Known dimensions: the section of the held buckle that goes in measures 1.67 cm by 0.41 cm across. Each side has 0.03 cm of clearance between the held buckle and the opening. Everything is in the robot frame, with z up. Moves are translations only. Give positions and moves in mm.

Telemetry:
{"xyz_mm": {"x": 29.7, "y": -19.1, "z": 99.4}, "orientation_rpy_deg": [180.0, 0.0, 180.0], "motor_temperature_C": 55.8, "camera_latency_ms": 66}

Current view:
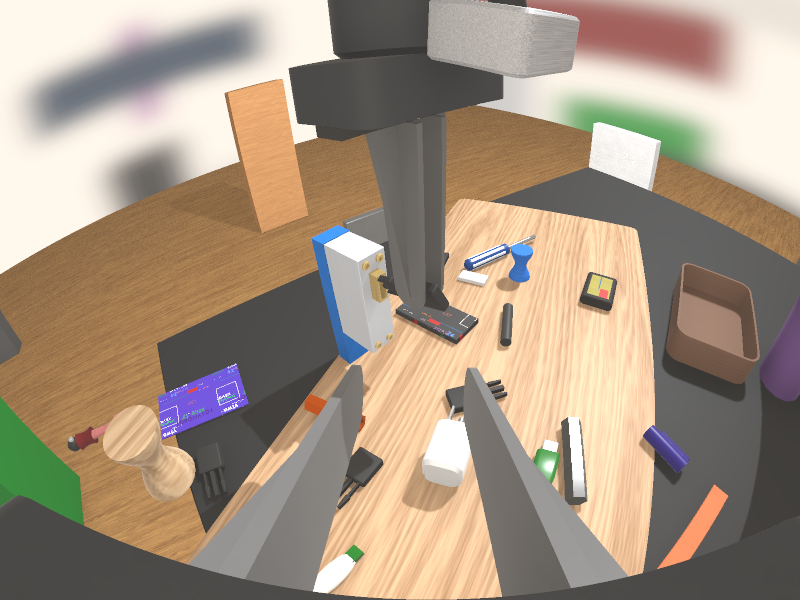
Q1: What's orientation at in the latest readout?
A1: [180.0, 0.0, 180.0]
